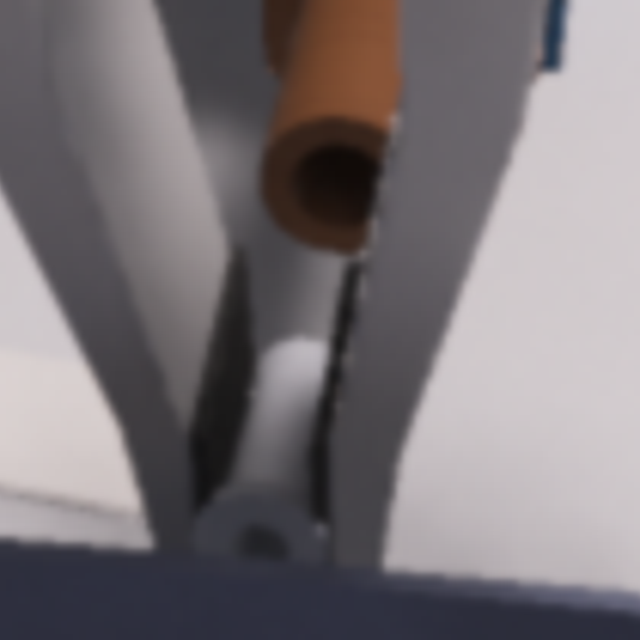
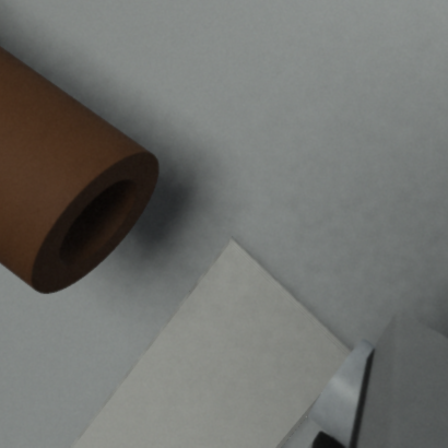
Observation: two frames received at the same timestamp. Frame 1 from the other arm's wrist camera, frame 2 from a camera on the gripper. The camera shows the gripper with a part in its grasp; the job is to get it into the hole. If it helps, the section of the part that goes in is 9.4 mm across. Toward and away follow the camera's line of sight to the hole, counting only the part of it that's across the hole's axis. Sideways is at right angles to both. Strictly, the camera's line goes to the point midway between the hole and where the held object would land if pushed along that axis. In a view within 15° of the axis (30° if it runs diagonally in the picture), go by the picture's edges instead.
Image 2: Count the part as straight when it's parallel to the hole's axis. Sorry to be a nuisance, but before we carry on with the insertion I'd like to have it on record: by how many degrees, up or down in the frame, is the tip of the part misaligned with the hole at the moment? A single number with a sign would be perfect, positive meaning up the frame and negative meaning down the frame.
+2°

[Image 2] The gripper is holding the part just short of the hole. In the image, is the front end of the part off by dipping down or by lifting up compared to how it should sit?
up

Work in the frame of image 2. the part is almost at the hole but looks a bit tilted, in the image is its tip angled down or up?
its tip is angled up.

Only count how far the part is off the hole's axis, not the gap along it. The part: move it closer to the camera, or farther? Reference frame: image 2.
Closer

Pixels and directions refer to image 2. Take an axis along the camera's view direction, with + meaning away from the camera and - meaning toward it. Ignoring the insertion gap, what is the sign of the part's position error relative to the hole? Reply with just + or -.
+

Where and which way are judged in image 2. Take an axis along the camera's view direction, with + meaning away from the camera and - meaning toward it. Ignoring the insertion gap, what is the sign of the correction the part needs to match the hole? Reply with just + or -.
-

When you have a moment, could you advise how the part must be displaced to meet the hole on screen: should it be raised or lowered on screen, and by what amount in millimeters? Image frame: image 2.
Lowered, 1.5 mm

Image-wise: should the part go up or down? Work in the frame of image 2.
Down

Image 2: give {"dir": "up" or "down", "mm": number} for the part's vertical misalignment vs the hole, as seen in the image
{"dir": "up", "mm": 1.5}
